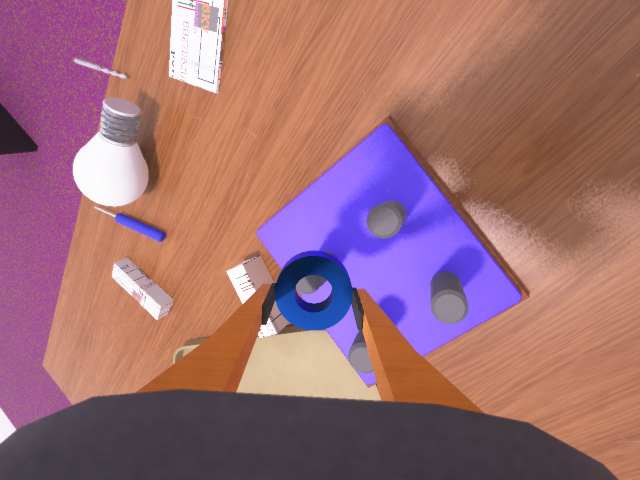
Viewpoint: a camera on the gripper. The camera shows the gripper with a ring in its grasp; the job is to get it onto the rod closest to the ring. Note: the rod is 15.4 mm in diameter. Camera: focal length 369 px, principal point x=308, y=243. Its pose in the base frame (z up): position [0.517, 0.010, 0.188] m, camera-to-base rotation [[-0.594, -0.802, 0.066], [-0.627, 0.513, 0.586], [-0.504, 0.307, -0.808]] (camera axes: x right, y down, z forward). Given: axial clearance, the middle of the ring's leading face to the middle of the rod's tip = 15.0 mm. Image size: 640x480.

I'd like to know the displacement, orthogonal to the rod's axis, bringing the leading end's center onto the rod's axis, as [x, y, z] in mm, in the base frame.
[4.4, 7.9, 2.3]
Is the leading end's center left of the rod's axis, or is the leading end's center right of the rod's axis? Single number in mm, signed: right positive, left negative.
9.2
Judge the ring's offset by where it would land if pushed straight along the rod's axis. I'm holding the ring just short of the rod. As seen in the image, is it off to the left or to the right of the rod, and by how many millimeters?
To the right, 9.2 mm
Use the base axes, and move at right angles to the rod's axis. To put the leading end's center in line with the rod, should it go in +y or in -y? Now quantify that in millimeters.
7.9 mm +y
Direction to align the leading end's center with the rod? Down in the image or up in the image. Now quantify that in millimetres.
1.7 mm down
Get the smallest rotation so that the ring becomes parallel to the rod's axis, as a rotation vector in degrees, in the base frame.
[-12, 11, 3]
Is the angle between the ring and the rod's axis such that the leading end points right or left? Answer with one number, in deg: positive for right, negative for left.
-16
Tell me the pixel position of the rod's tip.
x=304, y=279
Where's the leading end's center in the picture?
x=314, y=285
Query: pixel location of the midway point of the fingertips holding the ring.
x=313, y=292
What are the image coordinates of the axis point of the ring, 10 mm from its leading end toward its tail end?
x=313, y=293
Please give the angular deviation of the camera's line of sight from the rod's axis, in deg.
23
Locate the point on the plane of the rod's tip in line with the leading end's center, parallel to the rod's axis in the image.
x=323, y=277
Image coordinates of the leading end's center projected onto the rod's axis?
x=293, y=287
